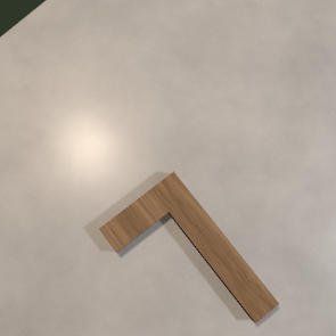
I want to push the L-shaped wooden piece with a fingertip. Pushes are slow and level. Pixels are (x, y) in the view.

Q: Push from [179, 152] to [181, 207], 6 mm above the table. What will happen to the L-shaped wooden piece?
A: It slides, and turns counterclockwise by about 5° (seen from above).
